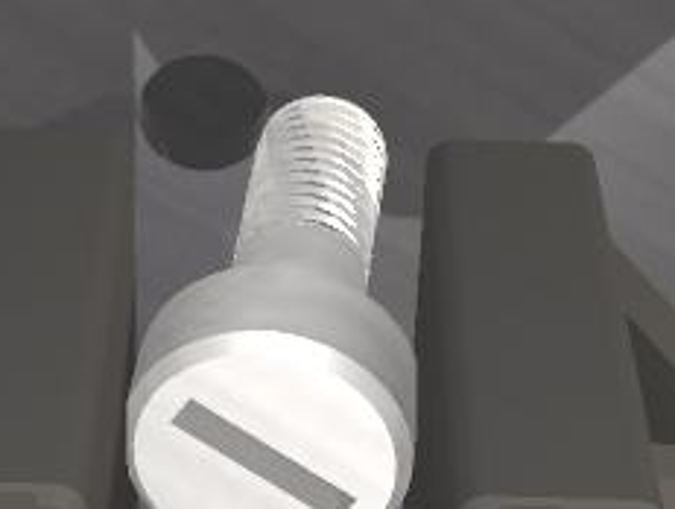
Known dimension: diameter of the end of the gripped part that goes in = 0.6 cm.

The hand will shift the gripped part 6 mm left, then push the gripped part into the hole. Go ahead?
Not yet. Swing the gripped part's rear end 6° right, pivoting on its tip. Then make that move, and slide it straight in.
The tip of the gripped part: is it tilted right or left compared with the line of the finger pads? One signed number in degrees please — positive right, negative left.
6
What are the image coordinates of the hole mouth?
(203, 113)
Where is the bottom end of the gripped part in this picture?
(323, 149)
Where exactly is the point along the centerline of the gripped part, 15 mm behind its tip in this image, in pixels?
(287, 339)
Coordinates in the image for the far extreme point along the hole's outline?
(202, 171)
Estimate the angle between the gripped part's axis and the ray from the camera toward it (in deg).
32
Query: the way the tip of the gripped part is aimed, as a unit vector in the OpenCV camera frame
[0.12, -0.64, 0.76]
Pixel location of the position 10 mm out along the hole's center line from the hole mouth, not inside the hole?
(195, 231)
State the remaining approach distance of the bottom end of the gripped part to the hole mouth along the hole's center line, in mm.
3 mm
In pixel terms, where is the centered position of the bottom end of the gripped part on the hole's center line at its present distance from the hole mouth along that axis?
(201, 145)
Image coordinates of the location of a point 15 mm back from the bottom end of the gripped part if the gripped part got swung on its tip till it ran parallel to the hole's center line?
(323, 340)
